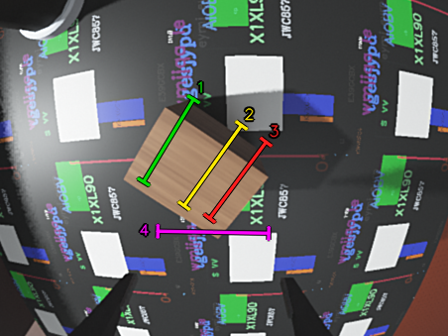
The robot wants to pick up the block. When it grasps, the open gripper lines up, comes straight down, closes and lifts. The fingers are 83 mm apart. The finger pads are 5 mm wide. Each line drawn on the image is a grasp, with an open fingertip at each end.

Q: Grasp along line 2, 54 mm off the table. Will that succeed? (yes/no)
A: yes
